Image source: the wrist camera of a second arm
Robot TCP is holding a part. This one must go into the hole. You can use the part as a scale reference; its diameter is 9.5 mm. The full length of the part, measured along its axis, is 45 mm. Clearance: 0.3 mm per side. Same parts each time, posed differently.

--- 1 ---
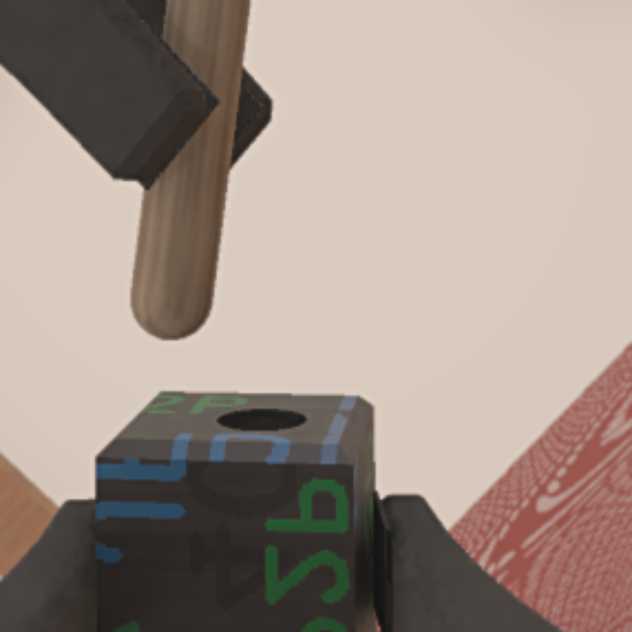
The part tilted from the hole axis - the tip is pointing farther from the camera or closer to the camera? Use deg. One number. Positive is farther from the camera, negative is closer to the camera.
-2

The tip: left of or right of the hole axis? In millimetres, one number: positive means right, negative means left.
-10.6

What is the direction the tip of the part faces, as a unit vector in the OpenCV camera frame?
[-0.13, 0.99, 0.00]

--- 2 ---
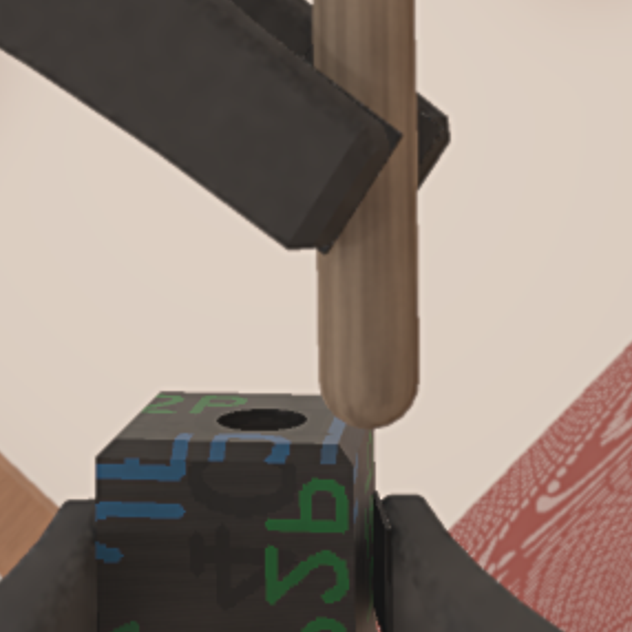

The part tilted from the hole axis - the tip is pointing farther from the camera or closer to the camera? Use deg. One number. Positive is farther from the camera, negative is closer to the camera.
0

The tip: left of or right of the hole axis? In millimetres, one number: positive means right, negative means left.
10.9

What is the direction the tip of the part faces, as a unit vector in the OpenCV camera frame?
[0.02, 1.00, 0.04]

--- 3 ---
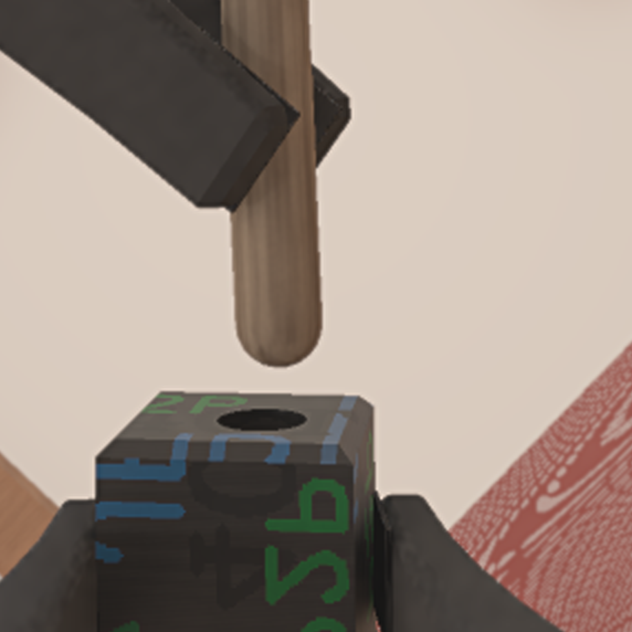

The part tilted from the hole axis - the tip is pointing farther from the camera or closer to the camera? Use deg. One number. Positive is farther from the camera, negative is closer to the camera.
-2

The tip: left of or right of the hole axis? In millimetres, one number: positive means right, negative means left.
2.2

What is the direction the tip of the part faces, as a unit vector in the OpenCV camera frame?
[0.04, 1.00, 0.01]

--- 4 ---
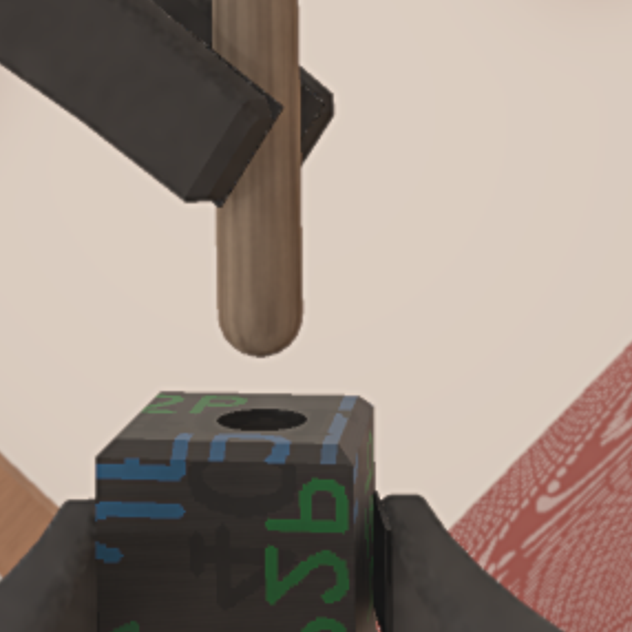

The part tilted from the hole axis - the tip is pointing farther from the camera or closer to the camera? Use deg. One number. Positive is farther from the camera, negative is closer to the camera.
0

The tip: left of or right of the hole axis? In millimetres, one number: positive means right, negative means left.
0.0

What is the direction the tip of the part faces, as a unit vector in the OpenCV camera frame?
[0.02, 1.00, 0.04]

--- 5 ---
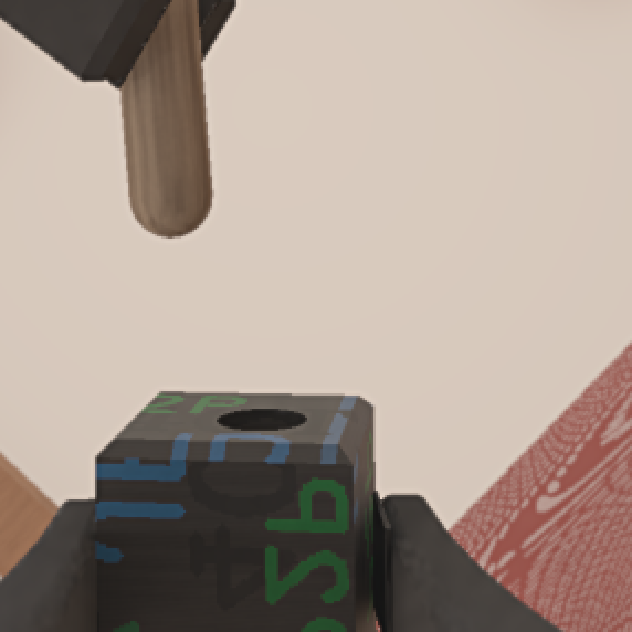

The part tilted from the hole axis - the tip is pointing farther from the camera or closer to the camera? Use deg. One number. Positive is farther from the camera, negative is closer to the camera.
0

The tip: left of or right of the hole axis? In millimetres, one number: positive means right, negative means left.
-9.5

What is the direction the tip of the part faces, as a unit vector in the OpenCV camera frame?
[0.08, 1.00, 0.04]
